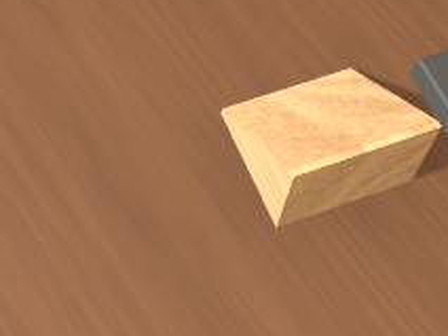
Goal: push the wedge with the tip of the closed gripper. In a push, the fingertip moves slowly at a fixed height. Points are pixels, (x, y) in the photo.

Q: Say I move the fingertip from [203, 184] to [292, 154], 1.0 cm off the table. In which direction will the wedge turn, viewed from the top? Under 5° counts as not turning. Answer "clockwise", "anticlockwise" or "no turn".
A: no turn

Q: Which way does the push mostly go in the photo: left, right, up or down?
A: right
